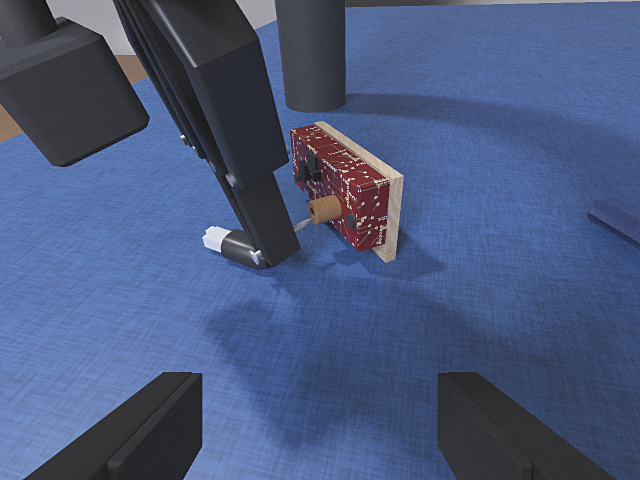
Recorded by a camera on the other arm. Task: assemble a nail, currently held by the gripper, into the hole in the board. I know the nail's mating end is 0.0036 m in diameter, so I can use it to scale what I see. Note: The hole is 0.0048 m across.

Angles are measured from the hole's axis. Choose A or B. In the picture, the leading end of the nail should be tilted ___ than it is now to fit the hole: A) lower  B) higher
A
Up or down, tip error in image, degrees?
Up 16°
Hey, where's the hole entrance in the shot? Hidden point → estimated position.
(312, 213)
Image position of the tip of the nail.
(313, 217)
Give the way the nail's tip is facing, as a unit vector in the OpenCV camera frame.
[0.78, -0.54, 0.30]
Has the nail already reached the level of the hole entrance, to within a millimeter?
Yes
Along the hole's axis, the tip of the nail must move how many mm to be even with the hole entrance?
0.2 mm
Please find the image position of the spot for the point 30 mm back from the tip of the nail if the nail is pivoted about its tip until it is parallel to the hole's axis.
(256, 234)
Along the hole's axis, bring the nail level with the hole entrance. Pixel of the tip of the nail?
(313, 217)
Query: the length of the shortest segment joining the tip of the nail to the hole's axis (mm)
2.3 mm
